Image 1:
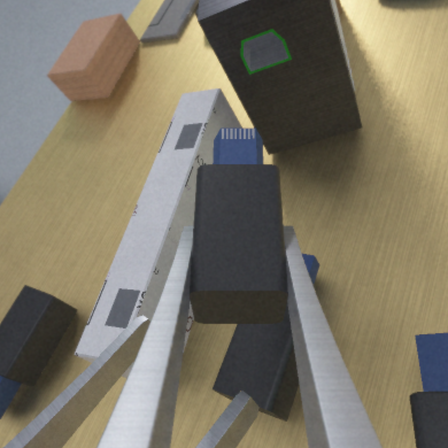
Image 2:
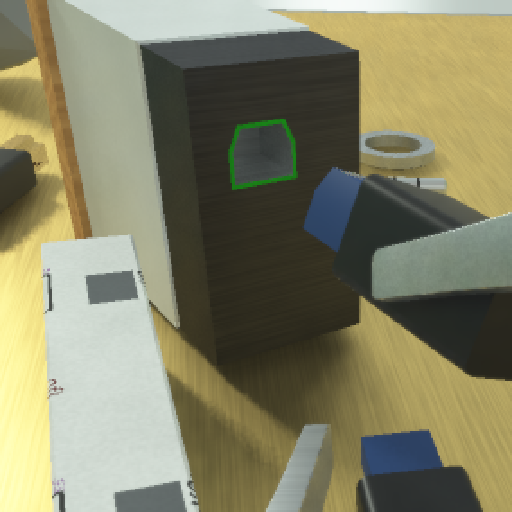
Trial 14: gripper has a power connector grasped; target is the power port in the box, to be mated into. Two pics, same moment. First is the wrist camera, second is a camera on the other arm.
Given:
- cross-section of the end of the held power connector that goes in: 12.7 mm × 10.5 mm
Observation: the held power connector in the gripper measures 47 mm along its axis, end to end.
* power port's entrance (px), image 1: [263, 51]
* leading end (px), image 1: [238, 142]
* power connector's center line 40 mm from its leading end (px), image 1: [238, 278]
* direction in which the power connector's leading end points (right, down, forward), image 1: [0.00, -0.83, 0.56]
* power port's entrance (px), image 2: [263, 153]
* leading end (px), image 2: [344, 204]
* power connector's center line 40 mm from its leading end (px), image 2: [501, 303]
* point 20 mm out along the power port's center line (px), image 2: [313, 185]
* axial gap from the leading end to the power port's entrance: 41.9 mm
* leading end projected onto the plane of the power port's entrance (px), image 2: [229, 132]
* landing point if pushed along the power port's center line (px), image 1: [237, 45]

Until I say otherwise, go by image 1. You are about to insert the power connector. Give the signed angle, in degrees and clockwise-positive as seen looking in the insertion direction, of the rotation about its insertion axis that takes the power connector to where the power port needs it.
-23°

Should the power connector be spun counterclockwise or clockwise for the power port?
Counterclockwise

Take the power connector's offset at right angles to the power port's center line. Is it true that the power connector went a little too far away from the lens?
No

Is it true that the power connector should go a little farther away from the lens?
Yes
